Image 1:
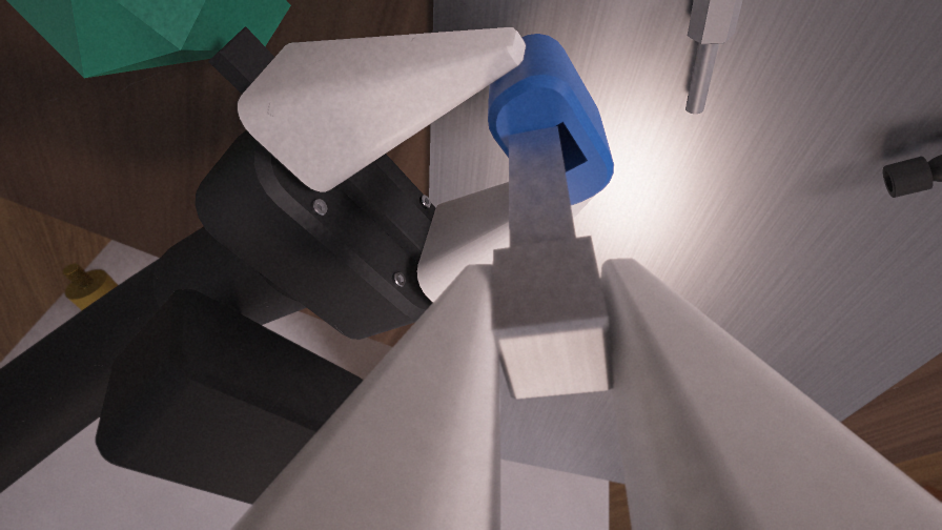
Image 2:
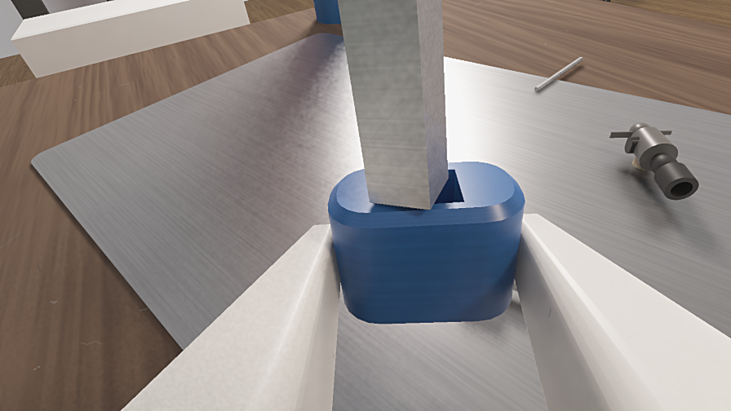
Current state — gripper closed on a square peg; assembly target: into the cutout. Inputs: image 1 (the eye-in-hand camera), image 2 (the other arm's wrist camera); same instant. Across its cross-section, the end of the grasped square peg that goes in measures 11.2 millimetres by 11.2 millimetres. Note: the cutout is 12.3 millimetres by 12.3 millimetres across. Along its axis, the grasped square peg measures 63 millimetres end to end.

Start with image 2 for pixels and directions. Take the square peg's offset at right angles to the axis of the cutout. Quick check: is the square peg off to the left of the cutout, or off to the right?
It's off to the left.

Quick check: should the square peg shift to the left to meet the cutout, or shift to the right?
It should shift to the right.

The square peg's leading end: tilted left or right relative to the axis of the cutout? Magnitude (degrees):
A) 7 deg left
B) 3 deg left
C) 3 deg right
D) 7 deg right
C

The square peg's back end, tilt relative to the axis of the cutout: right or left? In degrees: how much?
Left, 3 deg

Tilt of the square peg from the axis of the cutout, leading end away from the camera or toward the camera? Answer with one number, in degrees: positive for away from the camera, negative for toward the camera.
-1

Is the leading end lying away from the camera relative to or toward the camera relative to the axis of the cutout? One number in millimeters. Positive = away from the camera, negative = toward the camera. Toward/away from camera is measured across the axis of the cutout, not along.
-2.7

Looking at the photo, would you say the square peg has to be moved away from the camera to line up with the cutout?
Yes

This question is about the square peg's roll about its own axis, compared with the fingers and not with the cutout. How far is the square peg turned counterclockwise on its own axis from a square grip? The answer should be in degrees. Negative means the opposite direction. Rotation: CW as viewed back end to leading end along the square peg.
7

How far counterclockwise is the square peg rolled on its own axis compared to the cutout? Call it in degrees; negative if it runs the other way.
-22
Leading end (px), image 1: (536, 151)
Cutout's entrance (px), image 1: (552, 154)
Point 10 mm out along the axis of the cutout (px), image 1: (555, 178)
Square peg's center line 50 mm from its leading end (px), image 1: (550, 302)
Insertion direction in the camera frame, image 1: [0.04, -0.68, 0.73]
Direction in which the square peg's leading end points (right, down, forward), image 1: [0.05, -0.65, 0.76]
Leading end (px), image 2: (410, 191)
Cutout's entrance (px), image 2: (426, 186)
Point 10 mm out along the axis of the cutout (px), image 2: (425, 137)
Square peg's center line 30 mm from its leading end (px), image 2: (393, 11)
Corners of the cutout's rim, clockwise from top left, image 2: (393, 172), (454, 169), (464, 202), (393, 206)
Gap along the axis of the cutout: 0.7 mm
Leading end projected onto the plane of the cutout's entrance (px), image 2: (410, 194)
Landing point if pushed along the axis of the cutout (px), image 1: (536, 150)
